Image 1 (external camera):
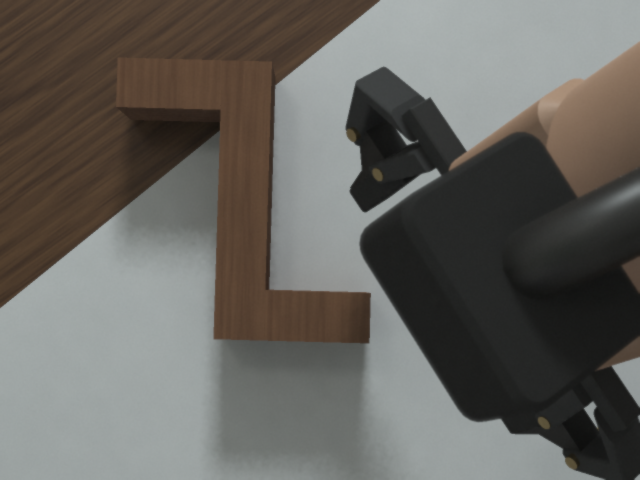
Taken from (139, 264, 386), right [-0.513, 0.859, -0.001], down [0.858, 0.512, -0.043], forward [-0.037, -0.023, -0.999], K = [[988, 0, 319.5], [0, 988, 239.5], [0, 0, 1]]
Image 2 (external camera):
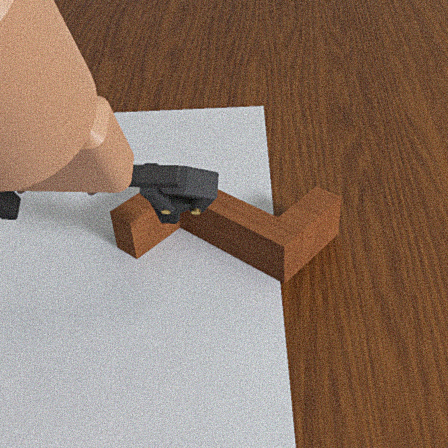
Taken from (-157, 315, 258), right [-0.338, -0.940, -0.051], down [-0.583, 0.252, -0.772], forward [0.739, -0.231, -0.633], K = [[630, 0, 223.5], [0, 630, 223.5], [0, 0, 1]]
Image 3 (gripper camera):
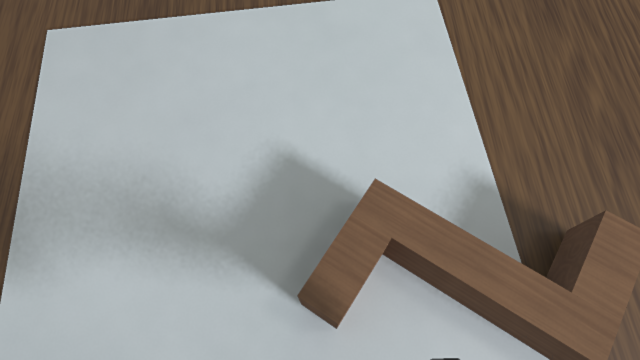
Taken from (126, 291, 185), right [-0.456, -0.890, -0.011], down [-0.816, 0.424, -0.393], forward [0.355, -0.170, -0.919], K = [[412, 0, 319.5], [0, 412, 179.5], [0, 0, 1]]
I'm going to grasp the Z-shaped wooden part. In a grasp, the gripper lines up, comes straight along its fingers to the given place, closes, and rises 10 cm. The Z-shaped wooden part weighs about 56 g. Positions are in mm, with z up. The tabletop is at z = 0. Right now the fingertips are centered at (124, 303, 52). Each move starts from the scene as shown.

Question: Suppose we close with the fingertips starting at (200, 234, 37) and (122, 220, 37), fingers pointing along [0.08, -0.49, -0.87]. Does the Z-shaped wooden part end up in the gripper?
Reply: No.

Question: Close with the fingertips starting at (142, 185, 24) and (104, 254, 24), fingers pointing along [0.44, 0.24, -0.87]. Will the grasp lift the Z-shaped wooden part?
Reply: Yes.

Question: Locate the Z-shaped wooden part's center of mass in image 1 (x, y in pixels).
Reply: (245, 202)

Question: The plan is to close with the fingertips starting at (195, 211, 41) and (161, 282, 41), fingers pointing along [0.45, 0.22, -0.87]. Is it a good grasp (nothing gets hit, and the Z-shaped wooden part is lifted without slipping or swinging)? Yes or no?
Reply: No

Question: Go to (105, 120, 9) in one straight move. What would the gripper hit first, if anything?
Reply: The Z-shaped wooden part

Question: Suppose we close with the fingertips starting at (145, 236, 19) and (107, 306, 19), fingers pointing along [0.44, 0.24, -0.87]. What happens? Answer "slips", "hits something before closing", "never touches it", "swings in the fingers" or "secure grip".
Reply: hits something before closing
